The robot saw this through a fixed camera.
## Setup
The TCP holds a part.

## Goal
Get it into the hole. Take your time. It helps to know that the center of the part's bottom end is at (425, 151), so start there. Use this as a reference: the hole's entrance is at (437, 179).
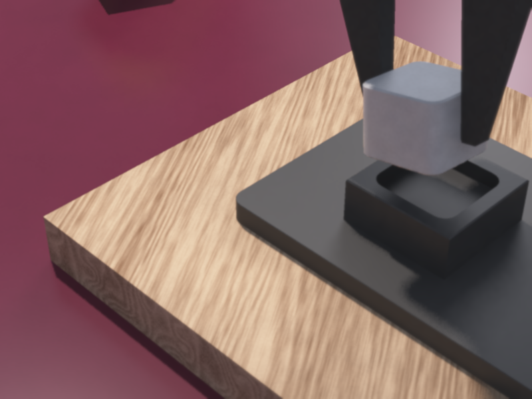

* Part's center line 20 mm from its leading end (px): (426, 82)
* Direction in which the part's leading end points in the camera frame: [0.05, 0.90, 0.43]
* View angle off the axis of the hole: 53.6 deg

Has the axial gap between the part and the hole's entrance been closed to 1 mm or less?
No
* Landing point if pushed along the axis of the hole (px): (421, 184)

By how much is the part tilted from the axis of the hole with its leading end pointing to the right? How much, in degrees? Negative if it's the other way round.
+5.2

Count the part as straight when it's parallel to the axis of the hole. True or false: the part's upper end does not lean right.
true

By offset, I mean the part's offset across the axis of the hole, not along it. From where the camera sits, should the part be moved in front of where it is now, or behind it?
behind

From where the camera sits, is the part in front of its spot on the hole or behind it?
in front

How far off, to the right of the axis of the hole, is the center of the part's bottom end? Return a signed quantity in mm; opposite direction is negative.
-4

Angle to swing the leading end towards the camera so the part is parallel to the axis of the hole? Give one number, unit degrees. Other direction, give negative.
-12.0
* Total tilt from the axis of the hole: 13.1 deg
